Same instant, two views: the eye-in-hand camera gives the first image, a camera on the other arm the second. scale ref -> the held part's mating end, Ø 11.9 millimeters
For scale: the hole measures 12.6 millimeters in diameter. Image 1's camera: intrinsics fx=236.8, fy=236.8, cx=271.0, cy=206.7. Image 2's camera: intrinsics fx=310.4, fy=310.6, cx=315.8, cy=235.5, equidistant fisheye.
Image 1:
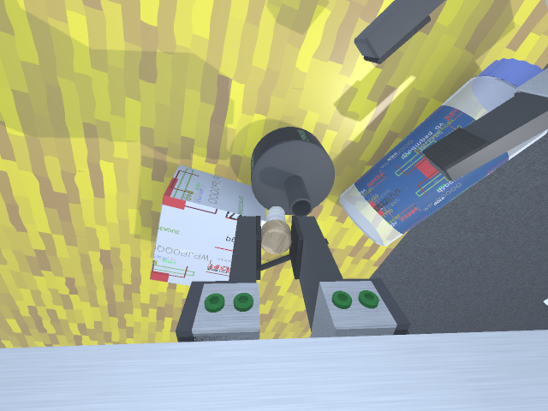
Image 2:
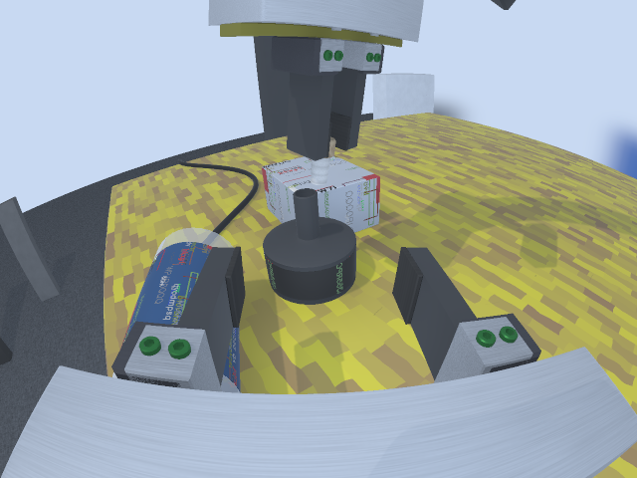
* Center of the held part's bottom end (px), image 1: (276, 213)
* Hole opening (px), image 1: (301, 208)
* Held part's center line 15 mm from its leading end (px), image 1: (276, 227)
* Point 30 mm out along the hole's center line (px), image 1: (311, 241)
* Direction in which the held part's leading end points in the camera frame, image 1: [0.03, -0.50, 0.86]
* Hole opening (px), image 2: (304, 192)
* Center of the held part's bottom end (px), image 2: (318, 182)
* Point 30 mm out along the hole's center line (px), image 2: (300, 146)
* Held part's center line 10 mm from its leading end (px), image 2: (320, 168)
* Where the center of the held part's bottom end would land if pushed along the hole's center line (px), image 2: (318, 183)
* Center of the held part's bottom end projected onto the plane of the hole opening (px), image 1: (276, 212)

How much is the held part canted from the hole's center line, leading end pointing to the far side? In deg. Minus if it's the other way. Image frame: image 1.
7

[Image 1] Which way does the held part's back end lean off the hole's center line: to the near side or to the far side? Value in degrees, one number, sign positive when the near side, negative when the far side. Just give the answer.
7
